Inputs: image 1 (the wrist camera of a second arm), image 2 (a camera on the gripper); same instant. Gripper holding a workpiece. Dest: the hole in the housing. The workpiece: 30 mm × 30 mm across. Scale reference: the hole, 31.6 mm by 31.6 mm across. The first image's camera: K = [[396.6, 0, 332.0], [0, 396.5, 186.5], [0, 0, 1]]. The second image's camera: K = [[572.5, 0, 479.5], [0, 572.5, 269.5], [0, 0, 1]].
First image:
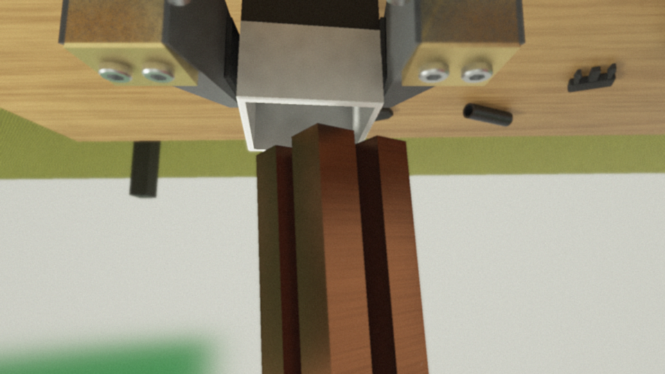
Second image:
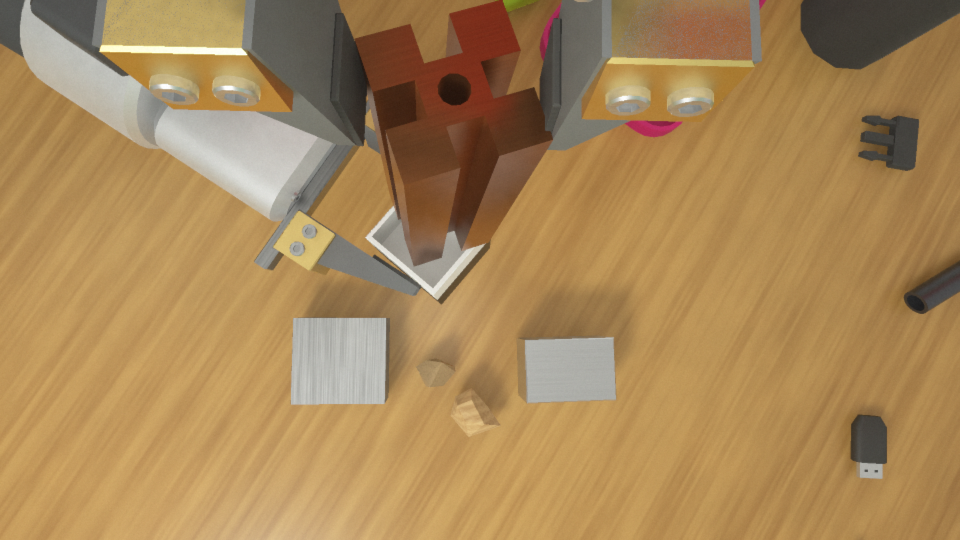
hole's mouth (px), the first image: (307, 130)
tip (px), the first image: (329, 148)
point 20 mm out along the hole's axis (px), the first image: (307, 200)
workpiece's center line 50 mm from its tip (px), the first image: (340, 335)
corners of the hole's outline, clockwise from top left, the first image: (244, 101), (375, 107), (353, 152), (253, 149)
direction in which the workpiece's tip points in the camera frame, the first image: [-0.06, -0.98, 0.19]
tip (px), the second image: (439, 217)
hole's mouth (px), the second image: (428, 231)
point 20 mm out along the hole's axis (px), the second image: (423, 220)
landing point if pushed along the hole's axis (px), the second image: (439, 220)
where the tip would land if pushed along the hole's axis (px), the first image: (329, 132)
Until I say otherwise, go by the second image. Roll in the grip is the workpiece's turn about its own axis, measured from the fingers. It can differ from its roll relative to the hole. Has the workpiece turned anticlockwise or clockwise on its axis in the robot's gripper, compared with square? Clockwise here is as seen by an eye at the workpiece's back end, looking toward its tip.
anticlockwise
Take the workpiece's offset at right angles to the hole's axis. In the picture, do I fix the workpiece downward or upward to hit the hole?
Fix it downward in the picture.
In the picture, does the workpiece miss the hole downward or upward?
It misses upward in the picture.
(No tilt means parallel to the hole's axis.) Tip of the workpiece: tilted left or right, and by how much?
Left by 5°
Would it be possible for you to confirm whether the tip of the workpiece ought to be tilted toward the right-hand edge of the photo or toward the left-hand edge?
It ought to be tilted toward the right-hand edge.
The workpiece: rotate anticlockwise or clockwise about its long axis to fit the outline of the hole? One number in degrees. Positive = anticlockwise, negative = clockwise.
31
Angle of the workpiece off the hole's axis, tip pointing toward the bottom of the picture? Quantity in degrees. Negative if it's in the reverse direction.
0
